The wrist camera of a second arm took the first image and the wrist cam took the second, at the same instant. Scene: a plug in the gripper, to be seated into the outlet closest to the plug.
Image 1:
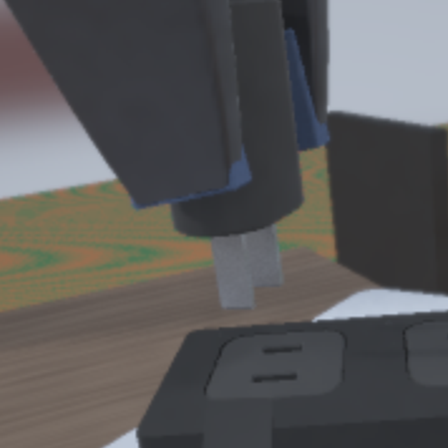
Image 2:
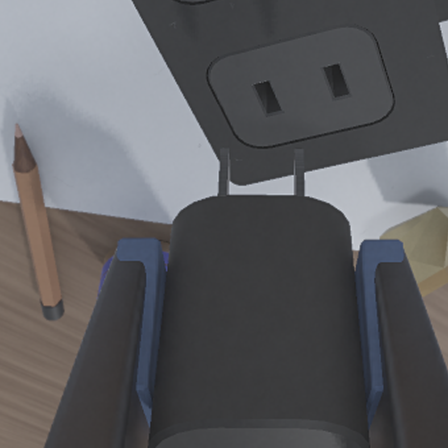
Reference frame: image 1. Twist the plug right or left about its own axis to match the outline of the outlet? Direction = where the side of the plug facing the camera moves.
Right
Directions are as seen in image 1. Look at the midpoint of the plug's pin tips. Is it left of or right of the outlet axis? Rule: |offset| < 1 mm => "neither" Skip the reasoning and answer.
Left
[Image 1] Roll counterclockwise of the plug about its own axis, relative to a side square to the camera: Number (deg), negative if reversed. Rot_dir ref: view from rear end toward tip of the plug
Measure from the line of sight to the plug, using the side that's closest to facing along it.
-29
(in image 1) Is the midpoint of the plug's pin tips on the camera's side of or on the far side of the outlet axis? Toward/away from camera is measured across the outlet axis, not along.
Far side
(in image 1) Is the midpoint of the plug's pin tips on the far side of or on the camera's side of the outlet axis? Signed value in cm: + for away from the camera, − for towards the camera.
+0.9
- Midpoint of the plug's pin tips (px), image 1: (253, 296)
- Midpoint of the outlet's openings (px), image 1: (278, 362)
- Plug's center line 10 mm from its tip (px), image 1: (246, 246)
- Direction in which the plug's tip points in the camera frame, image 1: [0.11, 0.92, 0.38]
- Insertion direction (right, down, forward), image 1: [0.10, 0.92, 0.38]
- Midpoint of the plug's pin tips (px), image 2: (261, 159)
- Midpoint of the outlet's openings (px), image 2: (301, 90)
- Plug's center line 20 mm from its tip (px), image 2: (260, 254)
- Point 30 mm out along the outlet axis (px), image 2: (308, 225)
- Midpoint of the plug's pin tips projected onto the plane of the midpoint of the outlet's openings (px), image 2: (262, 118)
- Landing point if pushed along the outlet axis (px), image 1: (260, 345)
